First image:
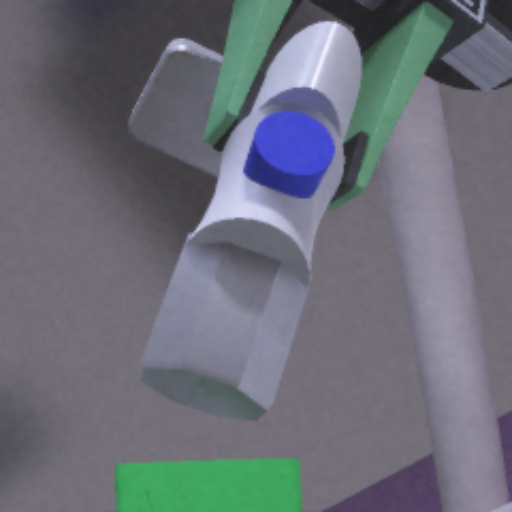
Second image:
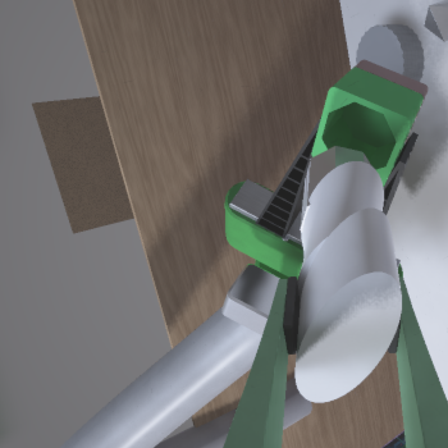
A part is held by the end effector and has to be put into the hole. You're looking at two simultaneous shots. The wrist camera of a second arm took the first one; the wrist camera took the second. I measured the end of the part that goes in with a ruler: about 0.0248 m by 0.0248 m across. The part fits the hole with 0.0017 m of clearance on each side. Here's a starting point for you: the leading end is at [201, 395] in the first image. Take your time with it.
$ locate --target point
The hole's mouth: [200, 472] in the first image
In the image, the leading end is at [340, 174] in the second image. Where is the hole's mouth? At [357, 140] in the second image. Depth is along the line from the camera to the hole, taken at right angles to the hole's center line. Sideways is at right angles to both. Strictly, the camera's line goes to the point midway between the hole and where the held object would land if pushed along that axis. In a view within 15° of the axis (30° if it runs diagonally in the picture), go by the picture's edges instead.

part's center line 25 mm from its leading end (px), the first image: [241, 279]
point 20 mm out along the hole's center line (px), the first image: [195, 372]
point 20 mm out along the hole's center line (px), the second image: [340, 163]
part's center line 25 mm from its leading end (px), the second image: [340, 219]
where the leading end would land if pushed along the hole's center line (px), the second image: [351, 158]
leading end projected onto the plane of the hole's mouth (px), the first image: [205, 466]
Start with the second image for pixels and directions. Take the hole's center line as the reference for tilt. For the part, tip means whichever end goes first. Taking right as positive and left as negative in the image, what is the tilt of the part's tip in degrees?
-20°
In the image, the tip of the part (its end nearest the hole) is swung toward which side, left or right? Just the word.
left
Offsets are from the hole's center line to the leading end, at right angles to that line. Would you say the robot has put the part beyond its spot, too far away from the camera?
Yes
